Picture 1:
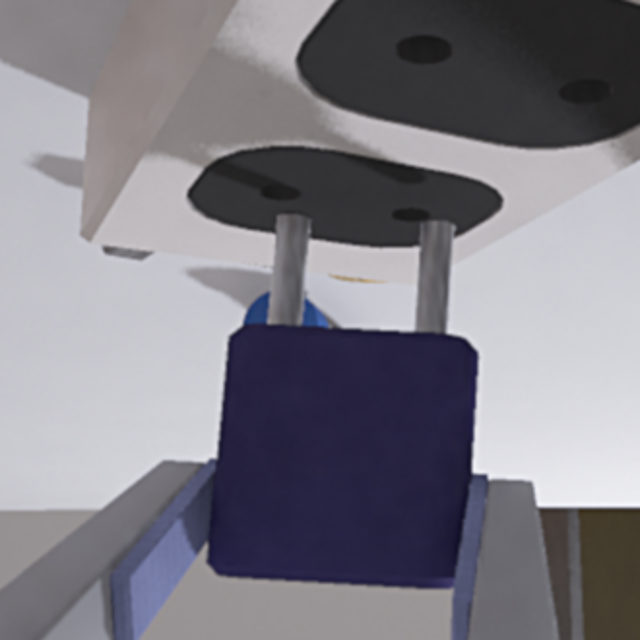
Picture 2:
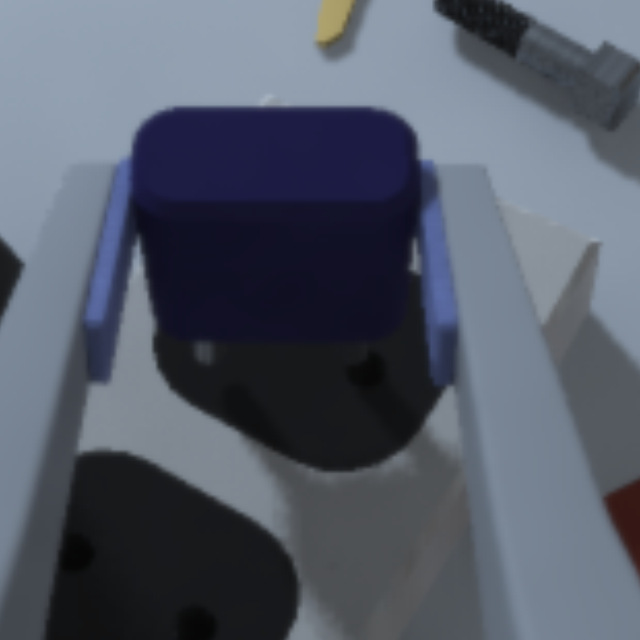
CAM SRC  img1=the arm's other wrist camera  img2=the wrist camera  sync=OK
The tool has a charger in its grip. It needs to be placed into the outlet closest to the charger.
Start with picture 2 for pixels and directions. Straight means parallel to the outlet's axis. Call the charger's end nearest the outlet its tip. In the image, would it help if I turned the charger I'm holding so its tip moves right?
Yes

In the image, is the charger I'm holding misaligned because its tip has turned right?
No

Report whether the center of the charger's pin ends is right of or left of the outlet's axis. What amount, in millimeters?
Left, 3.7 mm

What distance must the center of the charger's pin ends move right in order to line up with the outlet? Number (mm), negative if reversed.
+3.7

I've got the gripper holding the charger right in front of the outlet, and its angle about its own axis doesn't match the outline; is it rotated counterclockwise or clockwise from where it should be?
It's rotated 31° counterclockwise from where it should be.

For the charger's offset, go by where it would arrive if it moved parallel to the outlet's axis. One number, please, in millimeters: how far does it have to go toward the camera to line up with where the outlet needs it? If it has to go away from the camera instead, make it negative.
-2.8 mm

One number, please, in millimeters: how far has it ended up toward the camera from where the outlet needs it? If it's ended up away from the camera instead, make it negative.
+2.8 mm

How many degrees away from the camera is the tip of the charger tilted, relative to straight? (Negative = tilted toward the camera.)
-2°

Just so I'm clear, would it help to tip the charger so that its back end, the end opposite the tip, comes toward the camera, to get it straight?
Yes
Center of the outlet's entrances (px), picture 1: (347, 204)
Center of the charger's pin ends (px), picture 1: (366, 218)
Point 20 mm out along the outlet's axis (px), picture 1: (346, 348)
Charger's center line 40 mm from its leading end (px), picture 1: (342, 526)
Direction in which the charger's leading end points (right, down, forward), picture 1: [0.06, -0.99, 0.16]
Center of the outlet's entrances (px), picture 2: (305, 339)
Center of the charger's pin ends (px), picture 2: (281, 352)
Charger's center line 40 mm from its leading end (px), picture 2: (275, 188)
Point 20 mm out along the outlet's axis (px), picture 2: (292, 273)
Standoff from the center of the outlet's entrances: 3.3 mm
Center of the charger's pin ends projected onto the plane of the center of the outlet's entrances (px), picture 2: (283, 362)
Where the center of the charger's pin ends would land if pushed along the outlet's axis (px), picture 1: (366, 194)

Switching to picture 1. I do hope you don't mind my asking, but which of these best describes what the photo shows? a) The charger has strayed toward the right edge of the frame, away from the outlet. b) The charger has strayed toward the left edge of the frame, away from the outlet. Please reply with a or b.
a

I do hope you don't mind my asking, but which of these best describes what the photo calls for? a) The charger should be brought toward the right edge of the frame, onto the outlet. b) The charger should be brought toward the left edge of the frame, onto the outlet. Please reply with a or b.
b

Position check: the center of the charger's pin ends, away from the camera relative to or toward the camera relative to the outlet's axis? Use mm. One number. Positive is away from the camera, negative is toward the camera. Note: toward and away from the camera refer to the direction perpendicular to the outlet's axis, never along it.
-3.9

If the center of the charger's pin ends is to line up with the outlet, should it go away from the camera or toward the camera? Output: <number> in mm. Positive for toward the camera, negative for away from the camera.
-3.9
